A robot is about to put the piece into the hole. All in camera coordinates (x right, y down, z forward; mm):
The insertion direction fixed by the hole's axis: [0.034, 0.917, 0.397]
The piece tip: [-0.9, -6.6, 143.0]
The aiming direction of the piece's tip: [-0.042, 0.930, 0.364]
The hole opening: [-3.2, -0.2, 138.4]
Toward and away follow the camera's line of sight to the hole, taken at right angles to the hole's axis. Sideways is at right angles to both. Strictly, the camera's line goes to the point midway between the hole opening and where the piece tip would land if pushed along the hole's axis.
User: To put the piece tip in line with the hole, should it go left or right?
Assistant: left
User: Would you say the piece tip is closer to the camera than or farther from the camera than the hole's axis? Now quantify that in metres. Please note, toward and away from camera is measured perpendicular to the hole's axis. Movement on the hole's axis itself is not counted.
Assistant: 0.0066 m farther
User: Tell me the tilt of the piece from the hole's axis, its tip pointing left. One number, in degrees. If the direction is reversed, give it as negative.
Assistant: 4.4
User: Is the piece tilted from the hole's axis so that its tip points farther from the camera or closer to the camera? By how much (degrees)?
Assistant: 1.9 deg closer
